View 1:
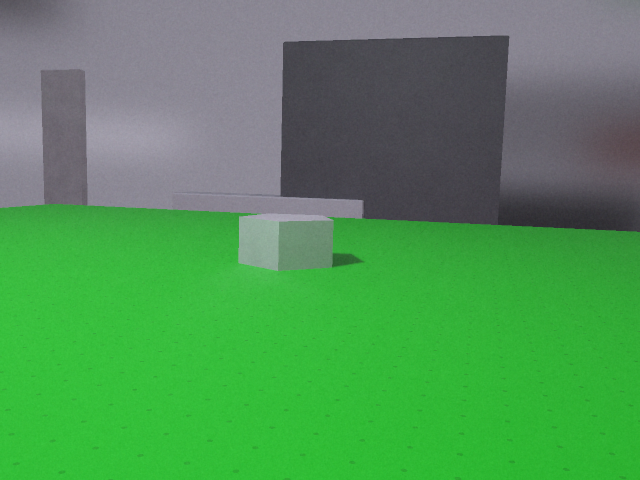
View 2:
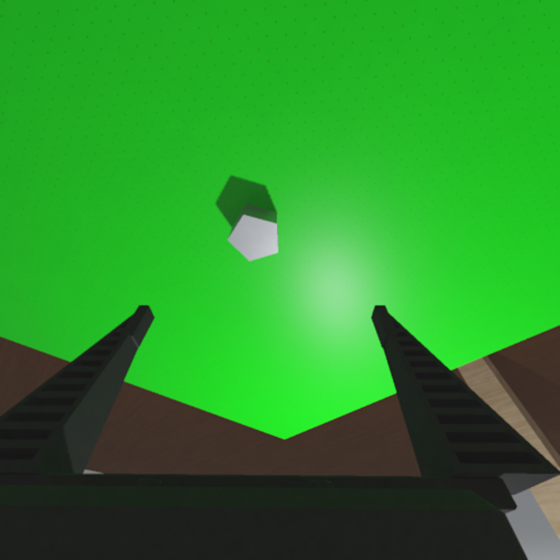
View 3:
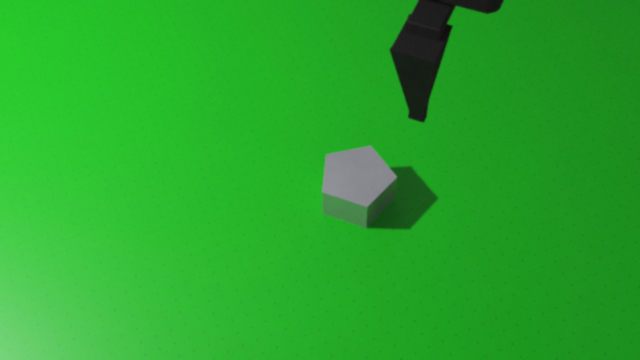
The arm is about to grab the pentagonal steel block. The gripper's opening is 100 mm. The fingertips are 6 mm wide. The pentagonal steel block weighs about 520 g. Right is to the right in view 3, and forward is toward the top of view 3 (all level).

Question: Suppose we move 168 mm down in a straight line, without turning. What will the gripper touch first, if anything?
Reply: Nothing
